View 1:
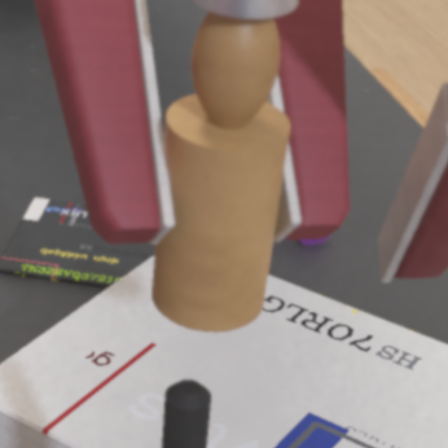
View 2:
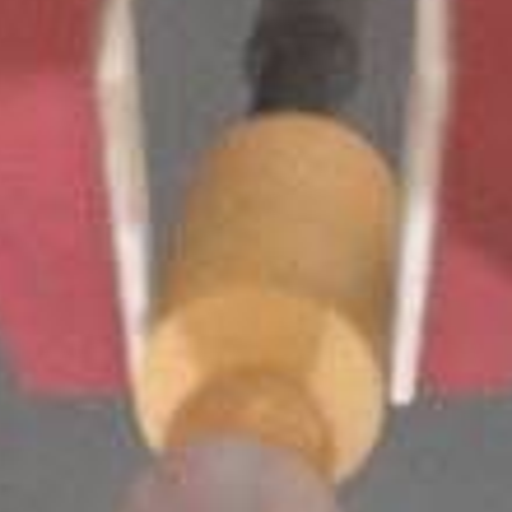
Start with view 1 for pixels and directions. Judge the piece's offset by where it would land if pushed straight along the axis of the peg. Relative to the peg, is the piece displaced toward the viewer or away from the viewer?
Away from the viewer
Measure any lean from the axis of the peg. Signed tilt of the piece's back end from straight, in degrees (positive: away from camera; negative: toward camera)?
-2.8°
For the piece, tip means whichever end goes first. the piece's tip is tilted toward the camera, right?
no
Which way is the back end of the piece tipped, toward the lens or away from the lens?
Toward the lens
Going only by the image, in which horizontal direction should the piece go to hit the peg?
Leftward
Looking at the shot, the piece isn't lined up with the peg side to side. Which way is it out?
Right
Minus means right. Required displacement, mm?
1.2 mm
